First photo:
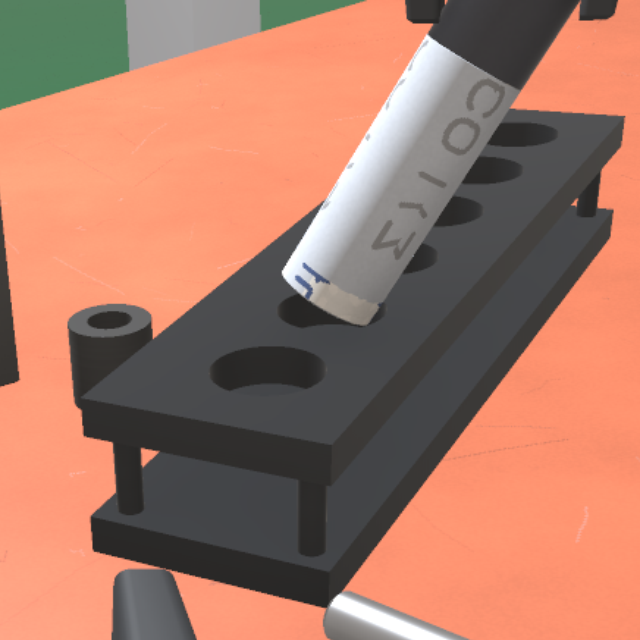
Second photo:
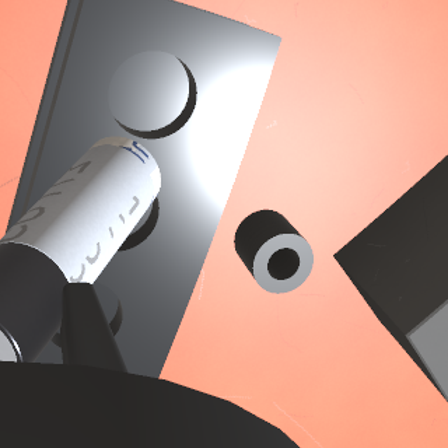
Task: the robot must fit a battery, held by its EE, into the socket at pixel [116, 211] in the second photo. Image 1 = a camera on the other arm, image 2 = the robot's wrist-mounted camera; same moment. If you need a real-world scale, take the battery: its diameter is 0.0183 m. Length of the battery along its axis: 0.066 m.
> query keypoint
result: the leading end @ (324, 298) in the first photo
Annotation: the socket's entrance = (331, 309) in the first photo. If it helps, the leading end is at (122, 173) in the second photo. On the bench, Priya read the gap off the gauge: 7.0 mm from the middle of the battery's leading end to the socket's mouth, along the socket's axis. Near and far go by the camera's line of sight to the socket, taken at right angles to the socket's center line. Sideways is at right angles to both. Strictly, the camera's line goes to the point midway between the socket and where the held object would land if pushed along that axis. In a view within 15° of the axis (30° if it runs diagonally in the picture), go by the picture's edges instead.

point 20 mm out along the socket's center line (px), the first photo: (333, 206)
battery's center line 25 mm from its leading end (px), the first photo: (402, 175)
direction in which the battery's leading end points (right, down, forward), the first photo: [-0.45, 0.77, 0.45]
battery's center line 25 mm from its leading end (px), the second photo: (76, 227)
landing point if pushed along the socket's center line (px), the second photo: (117, 164)
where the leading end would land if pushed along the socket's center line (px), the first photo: (324, 334)
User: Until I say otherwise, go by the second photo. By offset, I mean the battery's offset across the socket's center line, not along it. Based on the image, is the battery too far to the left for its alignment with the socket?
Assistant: No
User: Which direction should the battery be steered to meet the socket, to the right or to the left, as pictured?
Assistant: It should be steered to the left.
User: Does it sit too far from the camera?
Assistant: No.
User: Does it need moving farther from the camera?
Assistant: Yes.
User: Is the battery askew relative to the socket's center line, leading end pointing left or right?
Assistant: right
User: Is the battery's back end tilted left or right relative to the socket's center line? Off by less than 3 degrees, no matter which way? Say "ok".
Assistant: left
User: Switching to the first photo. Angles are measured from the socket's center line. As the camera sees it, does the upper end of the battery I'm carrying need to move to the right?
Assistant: No
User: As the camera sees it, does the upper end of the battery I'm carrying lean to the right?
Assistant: Yes
